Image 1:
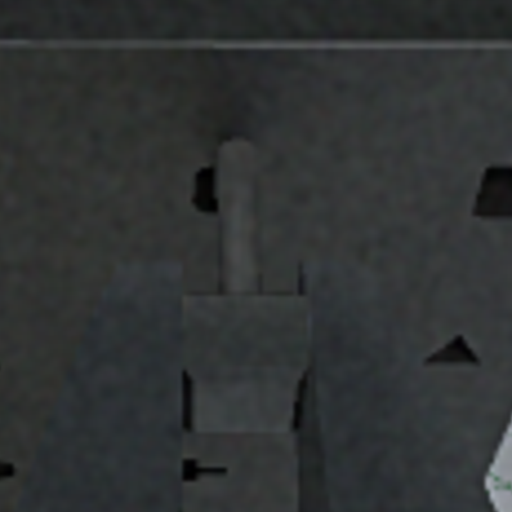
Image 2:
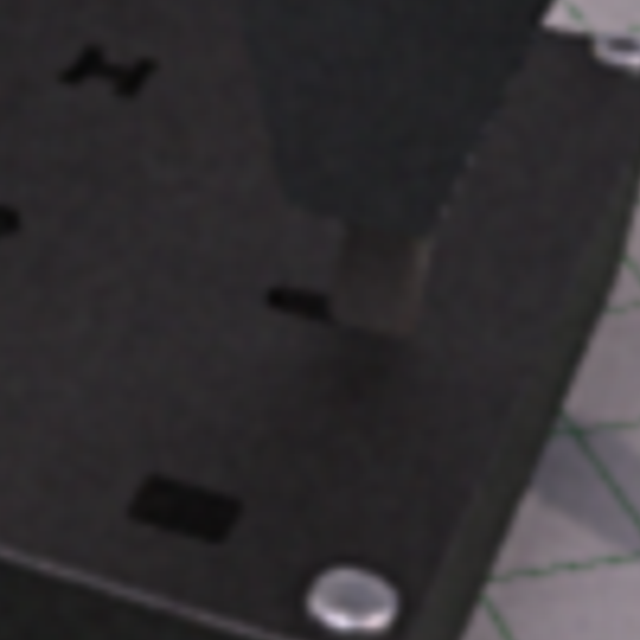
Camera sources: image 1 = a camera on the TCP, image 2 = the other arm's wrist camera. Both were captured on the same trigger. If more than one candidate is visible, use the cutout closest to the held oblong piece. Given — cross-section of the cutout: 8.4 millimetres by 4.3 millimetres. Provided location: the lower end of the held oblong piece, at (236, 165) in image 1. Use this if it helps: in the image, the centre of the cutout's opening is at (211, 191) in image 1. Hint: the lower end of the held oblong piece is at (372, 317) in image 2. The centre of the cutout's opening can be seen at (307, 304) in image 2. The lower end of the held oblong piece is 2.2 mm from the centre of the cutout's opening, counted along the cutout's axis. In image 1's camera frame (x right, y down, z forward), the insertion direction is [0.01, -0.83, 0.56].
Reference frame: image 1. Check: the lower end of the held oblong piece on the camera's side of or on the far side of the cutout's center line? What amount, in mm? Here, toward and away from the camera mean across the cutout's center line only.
6.7 mm to the camera's side
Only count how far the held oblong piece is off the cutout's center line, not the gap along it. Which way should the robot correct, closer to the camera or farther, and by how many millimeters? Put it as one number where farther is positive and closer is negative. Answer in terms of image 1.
+6.7 mm
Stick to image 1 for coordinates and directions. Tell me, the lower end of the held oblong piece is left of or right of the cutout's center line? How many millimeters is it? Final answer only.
2.7 mm right
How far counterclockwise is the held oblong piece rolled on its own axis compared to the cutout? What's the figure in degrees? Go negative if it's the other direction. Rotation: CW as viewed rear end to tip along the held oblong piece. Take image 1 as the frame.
0
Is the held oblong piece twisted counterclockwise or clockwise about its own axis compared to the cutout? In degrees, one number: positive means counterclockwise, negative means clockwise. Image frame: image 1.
0
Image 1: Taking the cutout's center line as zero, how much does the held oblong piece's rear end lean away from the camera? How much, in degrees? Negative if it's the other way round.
0
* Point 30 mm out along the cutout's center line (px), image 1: (214, 422)
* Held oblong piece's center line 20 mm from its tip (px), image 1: (240, 318)
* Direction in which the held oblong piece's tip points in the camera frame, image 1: [0.00, -0.82, 0.57]
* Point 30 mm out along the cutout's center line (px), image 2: (349, 21)
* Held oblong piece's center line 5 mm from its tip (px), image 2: (380, 273)
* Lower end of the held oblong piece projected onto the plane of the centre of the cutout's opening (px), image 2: (368, 336)
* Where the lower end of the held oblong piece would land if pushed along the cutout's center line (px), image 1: (235, 150)
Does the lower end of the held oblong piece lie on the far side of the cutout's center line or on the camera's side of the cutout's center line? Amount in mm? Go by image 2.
3.9 mm to the camera's side
